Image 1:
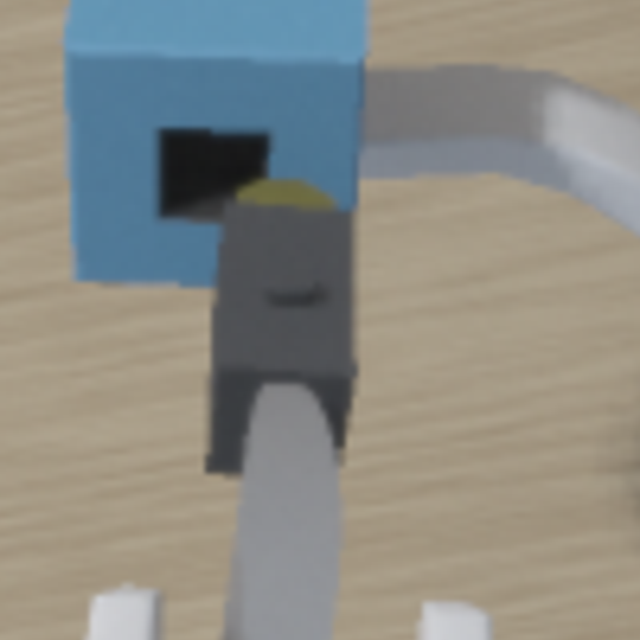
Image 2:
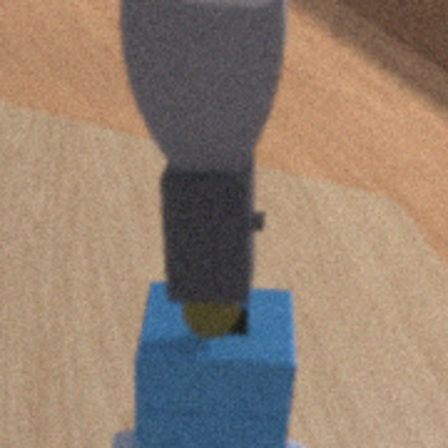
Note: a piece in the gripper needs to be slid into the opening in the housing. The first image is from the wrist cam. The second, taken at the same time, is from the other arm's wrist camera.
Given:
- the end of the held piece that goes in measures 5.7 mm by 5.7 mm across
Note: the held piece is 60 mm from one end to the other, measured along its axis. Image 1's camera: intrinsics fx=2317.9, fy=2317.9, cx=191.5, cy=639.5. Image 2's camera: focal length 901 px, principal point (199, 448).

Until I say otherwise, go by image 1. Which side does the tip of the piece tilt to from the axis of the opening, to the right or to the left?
Left
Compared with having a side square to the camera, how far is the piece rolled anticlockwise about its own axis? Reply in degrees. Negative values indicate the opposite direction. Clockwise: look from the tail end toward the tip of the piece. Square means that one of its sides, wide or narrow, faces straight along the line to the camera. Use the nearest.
-5
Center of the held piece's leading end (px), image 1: (282, 194)
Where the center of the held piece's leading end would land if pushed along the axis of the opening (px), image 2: (212, 338)
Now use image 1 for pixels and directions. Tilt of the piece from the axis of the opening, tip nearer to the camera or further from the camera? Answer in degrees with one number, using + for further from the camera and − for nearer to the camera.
-4
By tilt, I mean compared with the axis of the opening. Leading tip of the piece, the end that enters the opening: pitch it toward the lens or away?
Away
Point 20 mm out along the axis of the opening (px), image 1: (191, 401)
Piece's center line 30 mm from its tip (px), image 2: (205, 44)
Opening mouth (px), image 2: (219, 319)
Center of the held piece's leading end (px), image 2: (212, 332)
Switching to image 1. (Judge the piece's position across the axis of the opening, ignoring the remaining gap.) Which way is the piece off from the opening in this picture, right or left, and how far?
Right, 4 mm
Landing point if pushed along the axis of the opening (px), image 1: (282, 187)
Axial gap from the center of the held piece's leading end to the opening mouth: 1 mm
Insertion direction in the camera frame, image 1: [0.06, -0.74, 0.67]
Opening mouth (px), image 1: (212, 177)
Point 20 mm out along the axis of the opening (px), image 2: (231, 144)
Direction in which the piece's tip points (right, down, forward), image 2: [0.03, 0.77, 0.63]
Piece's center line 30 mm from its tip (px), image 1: (277, 585)
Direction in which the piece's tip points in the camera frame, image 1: [0.03, -0.79, 0.61]
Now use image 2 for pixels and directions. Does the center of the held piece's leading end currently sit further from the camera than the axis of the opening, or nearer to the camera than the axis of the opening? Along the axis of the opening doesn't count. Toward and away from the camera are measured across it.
Nearer
